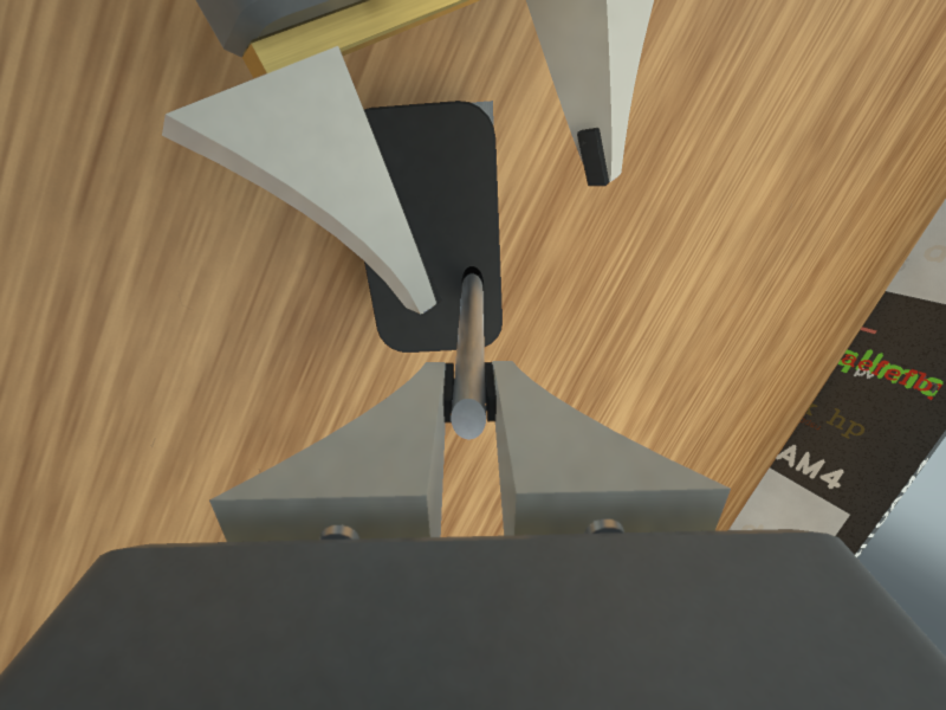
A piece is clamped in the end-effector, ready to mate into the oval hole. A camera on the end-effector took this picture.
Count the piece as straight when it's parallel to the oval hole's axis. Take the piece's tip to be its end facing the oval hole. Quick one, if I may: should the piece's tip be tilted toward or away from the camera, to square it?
Away
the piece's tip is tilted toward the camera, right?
yes
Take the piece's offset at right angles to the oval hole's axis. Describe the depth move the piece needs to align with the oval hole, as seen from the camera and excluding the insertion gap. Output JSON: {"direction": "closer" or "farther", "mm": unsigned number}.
{"direction": "closer", "mm": 2.0}
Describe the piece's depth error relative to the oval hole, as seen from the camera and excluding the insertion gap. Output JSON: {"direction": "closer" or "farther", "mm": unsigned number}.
{"direction": "farther", "mm": 2.0}
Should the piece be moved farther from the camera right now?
No
